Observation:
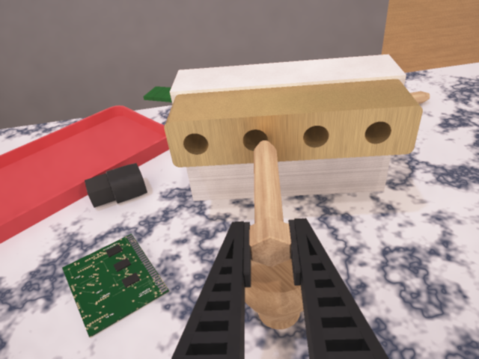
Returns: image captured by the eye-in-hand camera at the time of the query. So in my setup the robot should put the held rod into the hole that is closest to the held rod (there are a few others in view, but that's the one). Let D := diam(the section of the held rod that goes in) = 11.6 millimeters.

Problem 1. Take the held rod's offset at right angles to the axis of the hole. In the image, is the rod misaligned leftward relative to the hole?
No
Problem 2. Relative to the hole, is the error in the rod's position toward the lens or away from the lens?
Away from the lens
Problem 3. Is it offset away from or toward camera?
Away
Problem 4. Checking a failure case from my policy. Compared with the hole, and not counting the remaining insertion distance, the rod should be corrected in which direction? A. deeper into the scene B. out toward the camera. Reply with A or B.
B
